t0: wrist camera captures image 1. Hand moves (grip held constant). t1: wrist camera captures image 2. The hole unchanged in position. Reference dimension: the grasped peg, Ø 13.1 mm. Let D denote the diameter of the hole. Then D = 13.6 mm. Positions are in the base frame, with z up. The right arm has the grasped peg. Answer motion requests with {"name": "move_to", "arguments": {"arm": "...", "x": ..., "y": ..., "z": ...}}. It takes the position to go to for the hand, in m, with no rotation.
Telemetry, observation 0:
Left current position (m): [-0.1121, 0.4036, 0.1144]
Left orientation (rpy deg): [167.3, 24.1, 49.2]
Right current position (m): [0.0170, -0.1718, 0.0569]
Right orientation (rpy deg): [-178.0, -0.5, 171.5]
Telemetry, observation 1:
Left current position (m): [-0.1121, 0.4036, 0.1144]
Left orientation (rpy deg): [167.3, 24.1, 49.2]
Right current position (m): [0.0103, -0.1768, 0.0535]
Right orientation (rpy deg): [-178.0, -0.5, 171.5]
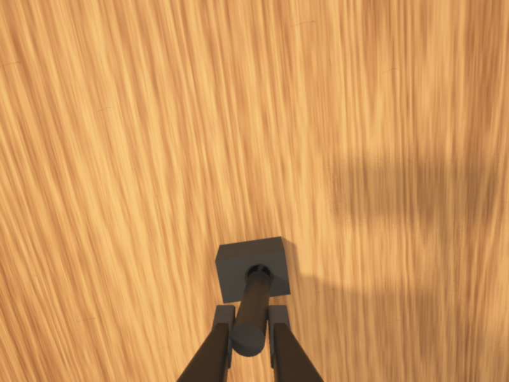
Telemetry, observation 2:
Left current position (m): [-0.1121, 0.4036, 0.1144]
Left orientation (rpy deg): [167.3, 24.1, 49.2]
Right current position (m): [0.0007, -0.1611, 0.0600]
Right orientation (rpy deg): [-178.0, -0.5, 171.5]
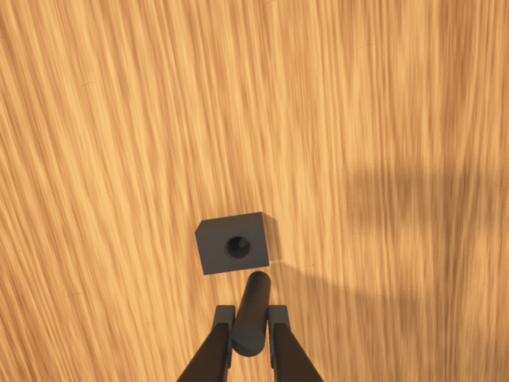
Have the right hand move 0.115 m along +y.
{"name": "move_to", "arguments": {"arm": "right", "x": 0.0007, "y": -0.0461, "z": 0.0600}}

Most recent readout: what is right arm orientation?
[-178.0, -0.5, 171.5]
